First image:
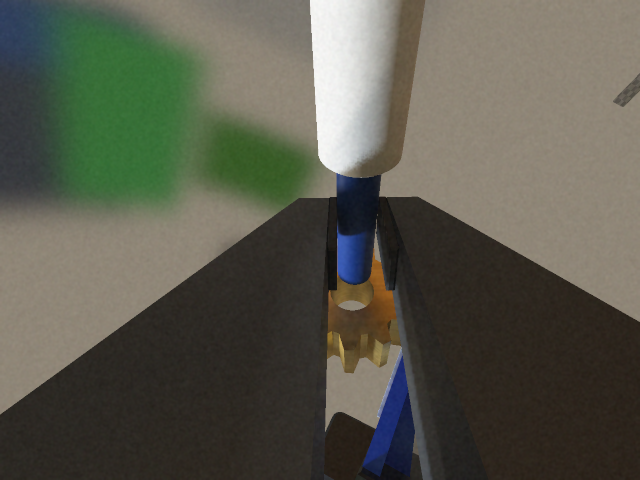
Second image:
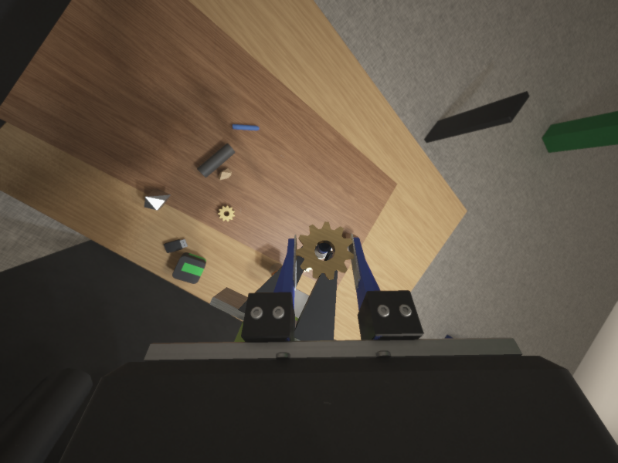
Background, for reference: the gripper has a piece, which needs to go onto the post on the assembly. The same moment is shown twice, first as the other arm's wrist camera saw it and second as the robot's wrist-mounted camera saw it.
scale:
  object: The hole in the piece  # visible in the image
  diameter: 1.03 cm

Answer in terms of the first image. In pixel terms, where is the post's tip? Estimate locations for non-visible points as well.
(354, 275)
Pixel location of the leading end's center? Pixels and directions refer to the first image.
(352, 291)
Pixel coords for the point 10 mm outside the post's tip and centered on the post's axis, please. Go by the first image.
(353, 297)
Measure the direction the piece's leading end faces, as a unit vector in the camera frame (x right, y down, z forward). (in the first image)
[-0.06, -0.66, -0.75]
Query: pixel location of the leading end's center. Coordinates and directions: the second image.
(323, 252)
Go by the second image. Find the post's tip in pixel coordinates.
(325, 244)
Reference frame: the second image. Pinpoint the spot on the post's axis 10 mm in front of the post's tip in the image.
(327, 243)
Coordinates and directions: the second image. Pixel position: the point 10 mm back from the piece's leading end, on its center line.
(324, 250)
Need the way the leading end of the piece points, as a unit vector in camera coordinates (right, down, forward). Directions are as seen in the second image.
[0.01, 0.16, 0.99]
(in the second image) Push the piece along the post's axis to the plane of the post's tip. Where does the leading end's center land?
(323, 252)
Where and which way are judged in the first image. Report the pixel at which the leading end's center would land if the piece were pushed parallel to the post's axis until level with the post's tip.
(352, 289)
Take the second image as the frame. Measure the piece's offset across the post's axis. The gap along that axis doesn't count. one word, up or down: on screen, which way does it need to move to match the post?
up
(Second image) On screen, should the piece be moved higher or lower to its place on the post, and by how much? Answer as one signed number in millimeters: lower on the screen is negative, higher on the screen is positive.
+4.1 mm
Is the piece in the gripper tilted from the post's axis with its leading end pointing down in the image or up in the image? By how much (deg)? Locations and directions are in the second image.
down, 1°
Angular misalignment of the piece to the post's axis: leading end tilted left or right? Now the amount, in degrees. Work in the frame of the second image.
right, 1°
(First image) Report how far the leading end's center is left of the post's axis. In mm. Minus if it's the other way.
0.3
